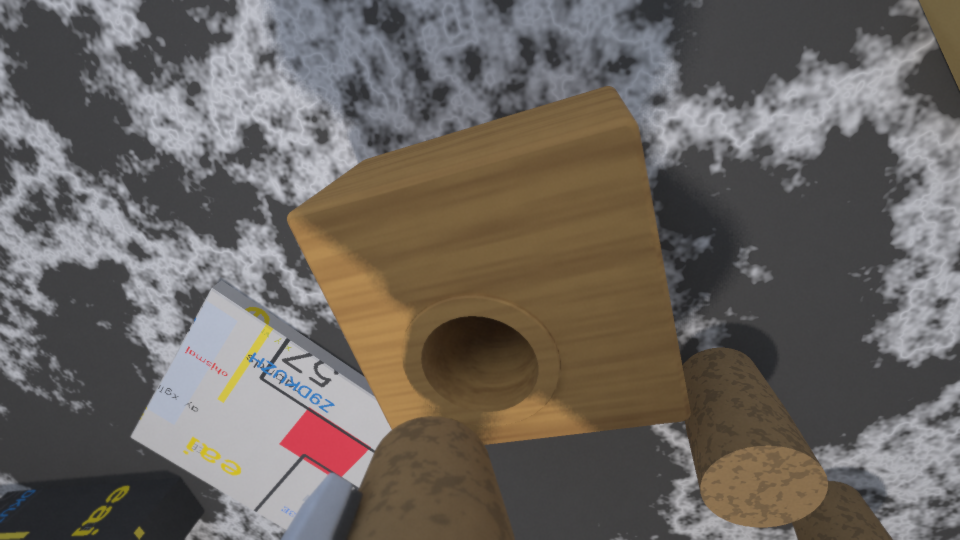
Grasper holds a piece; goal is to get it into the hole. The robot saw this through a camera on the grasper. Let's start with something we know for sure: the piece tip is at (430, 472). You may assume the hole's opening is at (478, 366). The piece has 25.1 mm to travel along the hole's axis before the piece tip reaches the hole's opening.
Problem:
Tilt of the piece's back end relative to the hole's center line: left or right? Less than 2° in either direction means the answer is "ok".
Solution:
Right
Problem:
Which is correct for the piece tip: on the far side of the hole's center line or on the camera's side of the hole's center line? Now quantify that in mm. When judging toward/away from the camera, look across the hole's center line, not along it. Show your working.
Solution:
Leading end at (430, 472), hole at (478, 366)
Gap along the axis ≈ 25.1 mm
Pushed straight in, it lands at (455, 389)
Its miss has a component of 28.3 px away from the camera
Scale that way ≈ 3.25 px/mm
Offset = 28.3 / 3.25 = 8.7 mm
Answer: Far side, 8.7 mm
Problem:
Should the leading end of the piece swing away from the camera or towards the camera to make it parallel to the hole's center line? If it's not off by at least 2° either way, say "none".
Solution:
Towards
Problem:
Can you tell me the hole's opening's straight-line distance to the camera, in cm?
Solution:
11.9 cm
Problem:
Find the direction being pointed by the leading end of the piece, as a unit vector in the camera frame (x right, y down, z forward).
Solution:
[-0.07, -0.17, 0.98]
